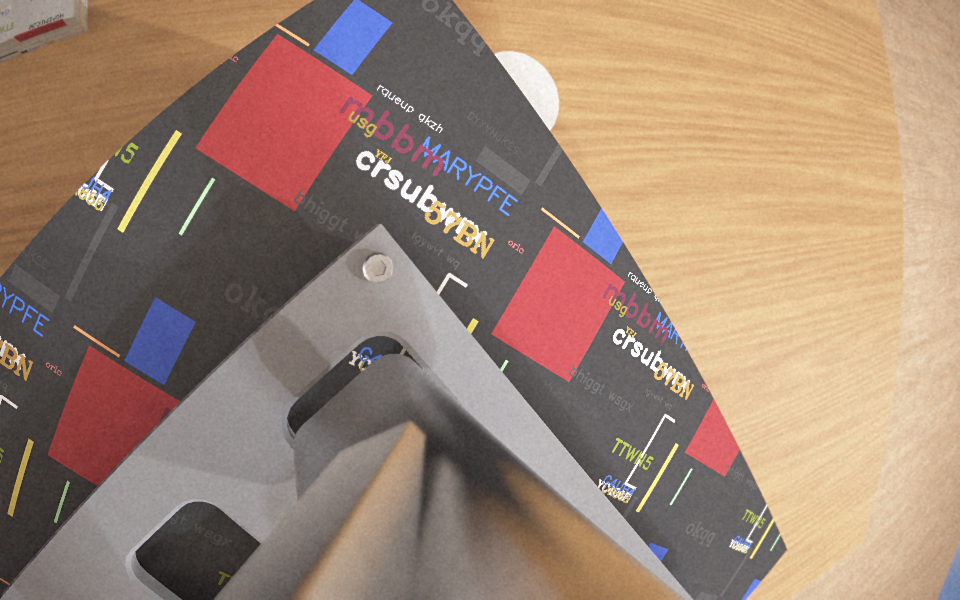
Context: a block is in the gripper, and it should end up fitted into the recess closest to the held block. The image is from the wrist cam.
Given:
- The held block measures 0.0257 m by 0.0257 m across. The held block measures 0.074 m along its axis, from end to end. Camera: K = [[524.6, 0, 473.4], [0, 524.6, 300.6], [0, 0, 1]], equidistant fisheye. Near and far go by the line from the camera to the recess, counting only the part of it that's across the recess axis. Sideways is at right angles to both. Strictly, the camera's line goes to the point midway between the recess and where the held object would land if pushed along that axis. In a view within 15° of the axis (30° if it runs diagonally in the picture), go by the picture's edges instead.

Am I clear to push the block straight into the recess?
Yes. It's lined up and straight, so guide it straight in.
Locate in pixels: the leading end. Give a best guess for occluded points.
(388, 445)
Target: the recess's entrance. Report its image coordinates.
(377, 425)
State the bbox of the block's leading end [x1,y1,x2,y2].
[285, 345, 484, 532]
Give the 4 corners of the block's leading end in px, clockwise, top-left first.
(285, 444), (395, 345), (484, 443), (383, 532)
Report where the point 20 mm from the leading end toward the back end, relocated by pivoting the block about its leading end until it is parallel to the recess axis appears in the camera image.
(417, 499)
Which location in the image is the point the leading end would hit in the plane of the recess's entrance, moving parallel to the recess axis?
(378, 426)
